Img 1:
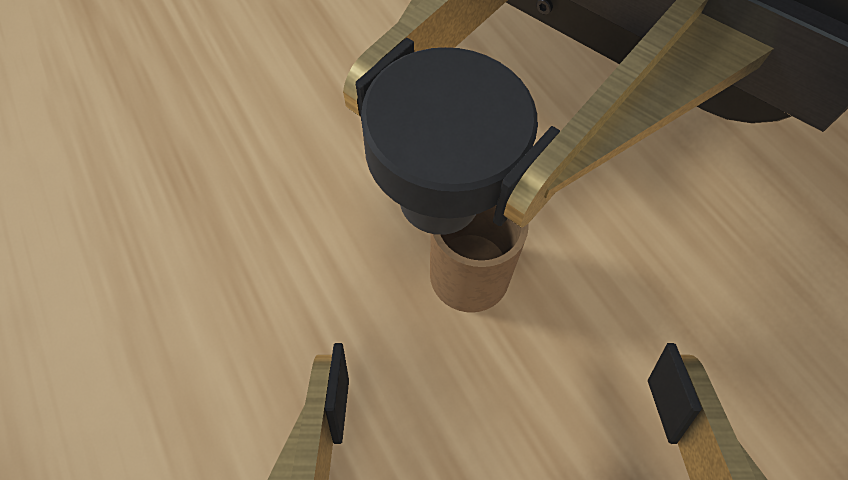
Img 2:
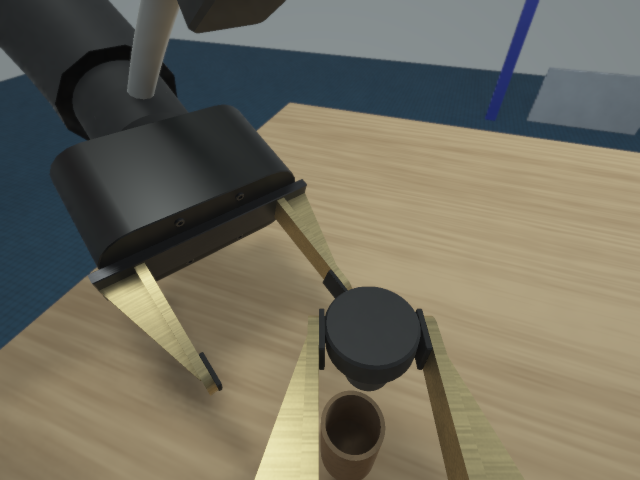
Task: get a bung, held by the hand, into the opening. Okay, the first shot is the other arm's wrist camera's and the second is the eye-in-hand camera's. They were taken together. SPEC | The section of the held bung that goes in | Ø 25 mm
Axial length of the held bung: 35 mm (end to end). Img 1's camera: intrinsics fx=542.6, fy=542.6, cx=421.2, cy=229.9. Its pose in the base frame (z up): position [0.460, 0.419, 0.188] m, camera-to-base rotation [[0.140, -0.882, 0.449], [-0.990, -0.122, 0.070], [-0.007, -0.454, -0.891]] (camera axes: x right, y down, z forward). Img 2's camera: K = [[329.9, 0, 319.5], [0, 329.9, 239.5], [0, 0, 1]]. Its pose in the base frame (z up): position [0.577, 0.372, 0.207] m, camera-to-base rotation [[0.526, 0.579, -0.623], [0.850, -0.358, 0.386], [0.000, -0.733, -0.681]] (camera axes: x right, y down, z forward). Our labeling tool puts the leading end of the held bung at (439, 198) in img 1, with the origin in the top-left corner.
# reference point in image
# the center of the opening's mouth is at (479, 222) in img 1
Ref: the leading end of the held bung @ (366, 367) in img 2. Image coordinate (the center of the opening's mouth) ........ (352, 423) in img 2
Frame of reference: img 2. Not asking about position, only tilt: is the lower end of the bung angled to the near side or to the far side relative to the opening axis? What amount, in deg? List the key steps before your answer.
Lower end at (366, 367)
30 mm back along its center line: (370, 330)
If it were straight, that would be at (374, 330)
The difference has a component of 1.0 px to the near side
At about 2.3 px/mm, that's 1.0 / 2.3 = 0.4 mm
Its top leans asin(0.4 / 30) = 1° that way, so its lower end points to the far side
Final answer: far side, 1 deg

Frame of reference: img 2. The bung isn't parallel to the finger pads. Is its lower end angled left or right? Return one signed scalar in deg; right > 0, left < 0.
+3

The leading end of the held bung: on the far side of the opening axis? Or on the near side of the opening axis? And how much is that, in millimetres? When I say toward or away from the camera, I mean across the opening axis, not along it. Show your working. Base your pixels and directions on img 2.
Img 2: lower end at (366, 367), opening at (352, 423)
Img 1: lower end at (439, 198), opening at (479, 222)
Let g be the gap along the axis, d the offset away from img 2's camera, and s the offset to the right in img 2
s ≈ 1.3 mm
In img 2 it looks 22.4 mm out along the axis: 0.32 g + 0.95 d - 0.01 s = 22.4
In img 1 it looks 4.1 mm out along the axis: 0.48 g - 0.63 d + 0.61 s = 4.1
Solving: g = 26.2 mm, d = 14.8 mm
Final answer: far side, 14.8 mm

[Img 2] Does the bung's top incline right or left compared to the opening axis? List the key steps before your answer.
Lower end at (366, 367)
30 mm back along its center line: (370, 330)
If it were straight, that would be at (374, 330)
The difference has a component of 3.7 px left
At about 2.72 px/mm, that's 3.7 / 2.72 = 1.4 mm
Its top leans asin(1.4 / 30) = 3° that way, so its lower end points right
Final answer: left

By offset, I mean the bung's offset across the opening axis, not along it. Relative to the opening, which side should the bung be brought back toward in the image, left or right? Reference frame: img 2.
Left

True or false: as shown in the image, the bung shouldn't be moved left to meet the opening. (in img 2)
False
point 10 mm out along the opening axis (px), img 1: (482, 205)
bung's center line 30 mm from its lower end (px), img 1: (448, 127)
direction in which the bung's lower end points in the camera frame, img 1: [-0.03, 0.43, 0.90]
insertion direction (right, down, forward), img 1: [0.01, 0.45, 0.89]
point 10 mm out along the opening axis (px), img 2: (354, 415)
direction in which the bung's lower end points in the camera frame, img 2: [0.05, 0.73, 0.68]
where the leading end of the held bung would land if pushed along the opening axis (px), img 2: (361, 392)
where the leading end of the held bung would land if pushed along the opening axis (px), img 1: (437, 243)

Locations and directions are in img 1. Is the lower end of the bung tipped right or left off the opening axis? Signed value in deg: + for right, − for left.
-2
